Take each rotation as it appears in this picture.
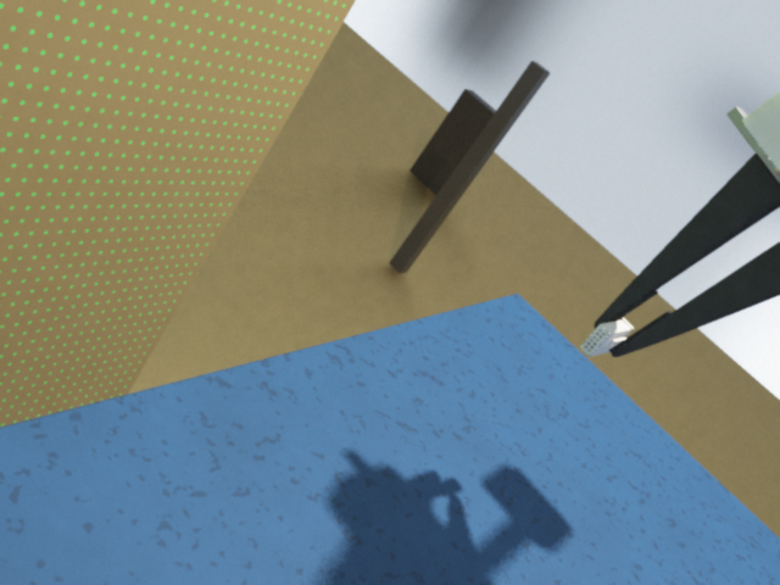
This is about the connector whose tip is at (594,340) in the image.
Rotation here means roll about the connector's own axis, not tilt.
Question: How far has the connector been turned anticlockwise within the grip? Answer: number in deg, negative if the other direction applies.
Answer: +14

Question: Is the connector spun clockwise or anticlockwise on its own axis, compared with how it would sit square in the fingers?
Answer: Anticlockwise
